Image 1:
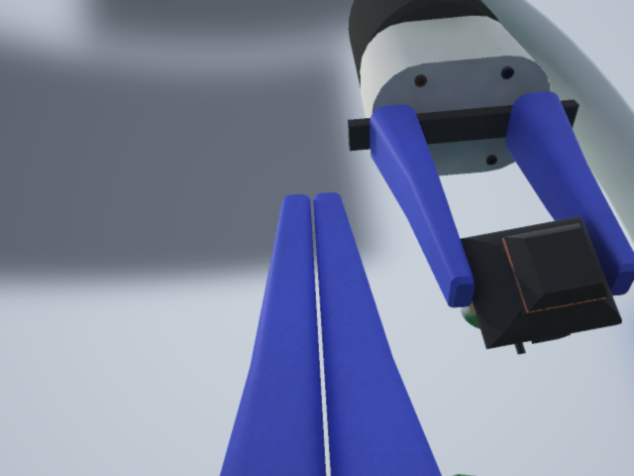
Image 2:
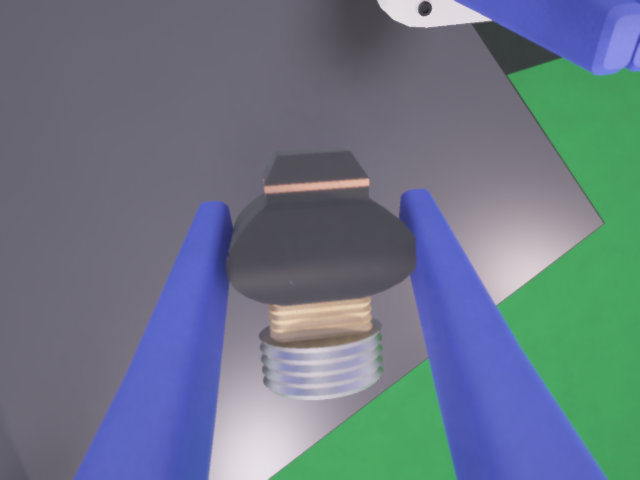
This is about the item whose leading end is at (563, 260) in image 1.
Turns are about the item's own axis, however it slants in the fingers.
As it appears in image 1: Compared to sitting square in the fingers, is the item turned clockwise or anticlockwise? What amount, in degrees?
anticlockwise, 6 degrees
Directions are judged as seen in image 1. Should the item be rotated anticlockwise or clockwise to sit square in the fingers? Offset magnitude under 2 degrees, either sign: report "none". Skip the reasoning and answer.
clockwise
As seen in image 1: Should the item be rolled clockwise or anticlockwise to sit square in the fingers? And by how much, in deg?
clockwise, 6 degrees
